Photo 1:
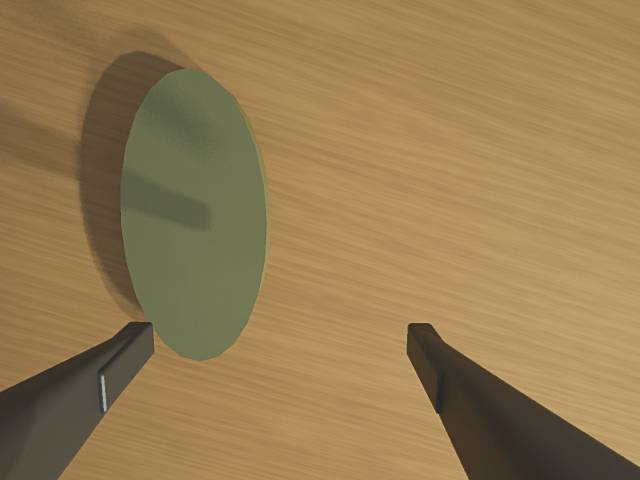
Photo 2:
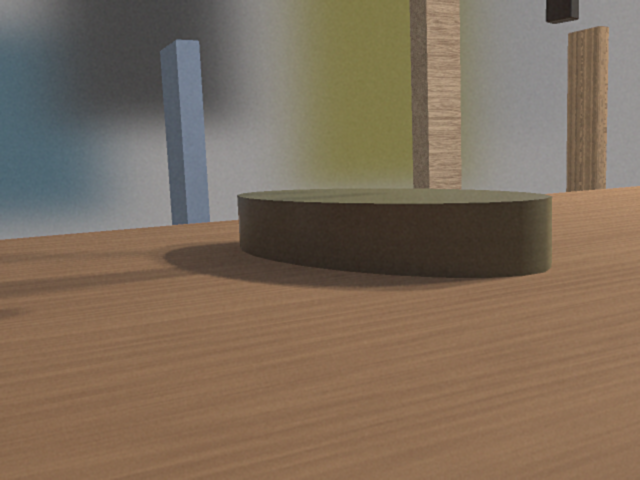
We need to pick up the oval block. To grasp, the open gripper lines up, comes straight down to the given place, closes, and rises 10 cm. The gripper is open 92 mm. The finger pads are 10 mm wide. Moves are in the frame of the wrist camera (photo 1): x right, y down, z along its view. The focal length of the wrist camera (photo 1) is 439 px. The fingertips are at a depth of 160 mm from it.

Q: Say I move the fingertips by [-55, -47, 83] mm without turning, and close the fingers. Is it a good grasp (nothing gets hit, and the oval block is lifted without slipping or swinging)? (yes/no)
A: yes

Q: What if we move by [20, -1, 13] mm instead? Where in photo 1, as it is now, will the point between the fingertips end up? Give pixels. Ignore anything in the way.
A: [334, 328]

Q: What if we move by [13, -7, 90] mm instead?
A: [317, 291]

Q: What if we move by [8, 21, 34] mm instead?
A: [306, 369]

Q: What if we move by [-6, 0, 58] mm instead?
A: [279, 312]

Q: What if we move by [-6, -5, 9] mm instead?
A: [267, 318]

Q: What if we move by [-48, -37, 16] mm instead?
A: [163, 237]

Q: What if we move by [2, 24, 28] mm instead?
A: [292, 378]
